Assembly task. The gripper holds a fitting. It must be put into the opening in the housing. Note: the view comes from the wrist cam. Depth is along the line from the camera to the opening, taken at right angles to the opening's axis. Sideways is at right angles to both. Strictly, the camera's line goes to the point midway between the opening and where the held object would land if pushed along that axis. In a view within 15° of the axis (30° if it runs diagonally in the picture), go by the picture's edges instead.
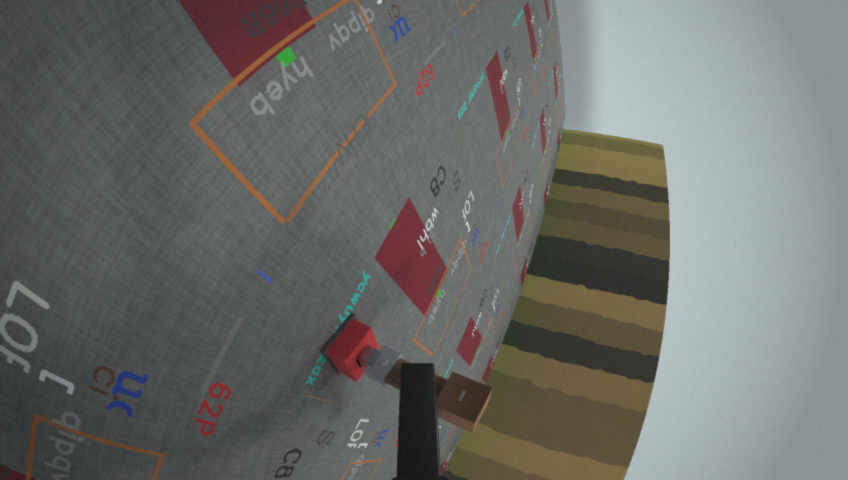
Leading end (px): (364, 355)
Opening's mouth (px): (364, 356)
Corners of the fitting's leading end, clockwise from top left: (368, 343), (372, 352), (361, 366), (357, 357)
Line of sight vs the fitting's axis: 63 degrees
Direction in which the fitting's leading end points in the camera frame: [-0.85, -0.26, 0.45]
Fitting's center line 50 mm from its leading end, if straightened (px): (452, 398)
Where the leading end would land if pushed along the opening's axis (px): (363, 354)
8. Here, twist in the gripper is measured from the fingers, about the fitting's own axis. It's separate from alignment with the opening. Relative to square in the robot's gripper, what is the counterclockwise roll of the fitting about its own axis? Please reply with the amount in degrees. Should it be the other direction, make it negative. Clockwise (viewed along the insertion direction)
16
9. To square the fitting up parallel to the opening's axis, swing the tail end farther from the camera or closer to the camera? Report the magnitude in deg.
0 degrees
